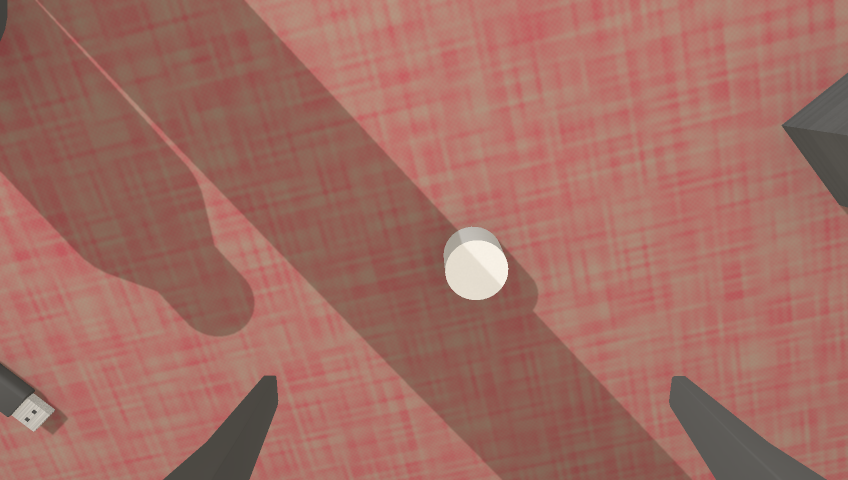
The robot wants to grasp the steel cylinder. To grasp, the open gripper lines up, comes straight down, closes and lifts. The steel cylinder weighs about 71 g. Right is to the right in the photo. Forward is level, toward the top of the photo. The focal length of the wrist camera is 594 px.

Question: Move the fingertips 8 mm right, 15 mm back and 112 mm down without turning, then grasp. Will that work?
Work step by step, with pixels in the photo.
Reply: Open fingertips: [367, 276] and [573, 277]
Their height above the table: 13 mm
Way in: clear.
The fingers overlap it by 7 mm from their tips.
Width at the pads: 23 mm
Once gripped, the pads press on it about 5° from head-on.
Weight: about 71 g
Center of mass: [474, 262], 5 mm horizontally from the middle of where it's gripped
The pads can hold that.
Answer: Yes

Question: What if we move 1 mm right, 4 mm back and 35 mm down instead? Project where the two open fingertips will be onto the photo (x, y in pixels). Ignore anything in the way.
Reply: [314, 333] and [619, 334]

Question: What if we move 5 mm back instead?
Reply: [279, 409] and [667, 410]

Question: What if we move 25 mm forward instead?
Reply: [268, 275] and [684, 275]

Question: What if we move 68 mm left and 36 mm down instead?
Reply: [54, 318] and [360, 319]

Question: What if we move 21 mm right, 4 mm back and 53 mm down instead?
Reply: [394, 308] and [670, 308]

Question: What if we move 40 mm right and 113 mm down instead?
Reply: [449, 239] and [657, 239]
